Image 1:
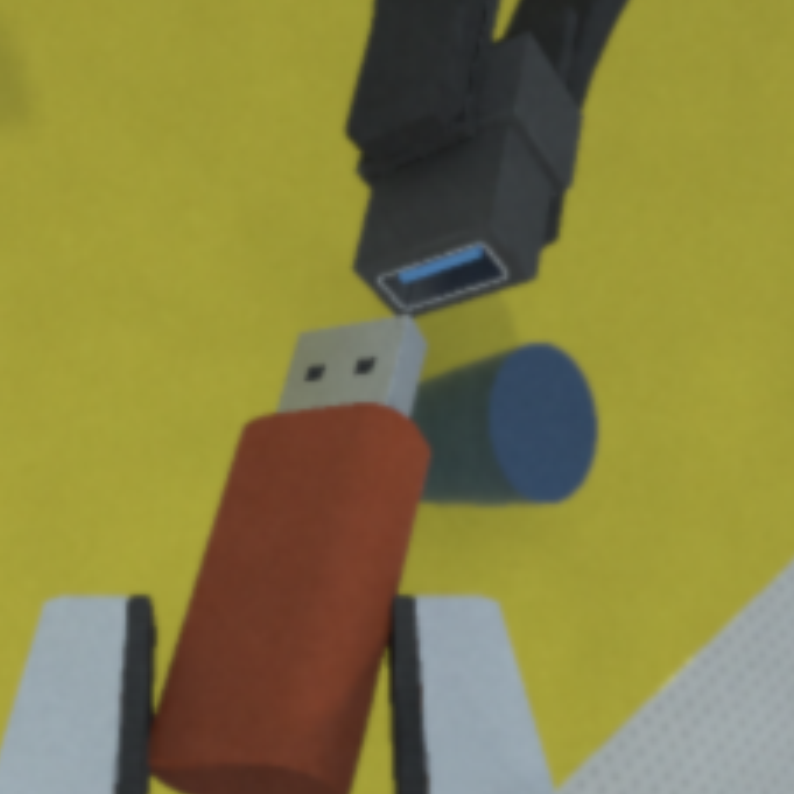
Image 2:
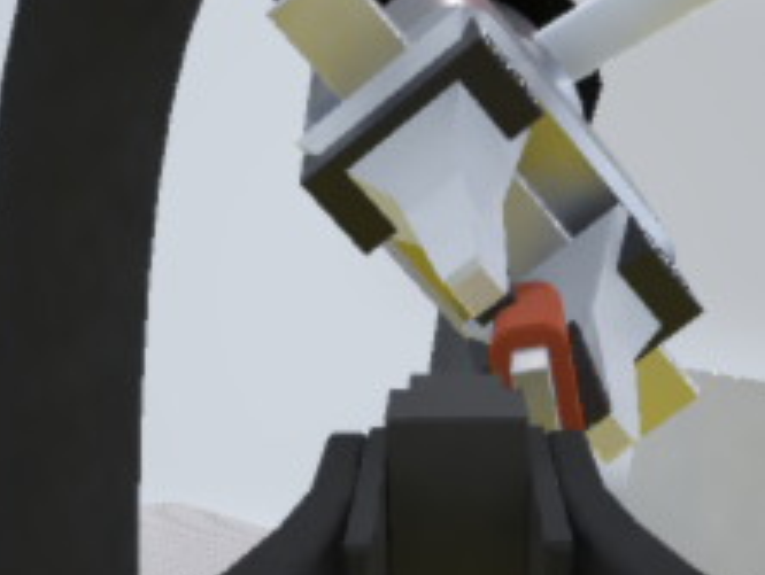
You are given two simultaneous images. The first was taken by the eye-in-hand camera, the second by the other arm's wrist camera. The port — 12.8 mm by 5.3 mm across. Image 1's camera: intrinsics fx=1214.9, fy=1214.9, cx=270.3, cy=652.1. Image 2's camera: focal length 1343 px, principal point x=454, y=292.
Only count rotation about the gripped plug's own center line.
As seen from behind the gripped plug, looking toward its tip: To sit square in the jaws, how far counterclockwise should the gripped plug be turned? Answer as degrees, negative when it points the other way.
-29

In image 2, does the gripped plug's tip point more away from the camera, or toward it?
toward

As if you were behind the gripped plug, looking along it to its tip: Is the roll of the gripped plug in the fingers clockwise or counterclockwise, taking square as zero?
counterclockwise
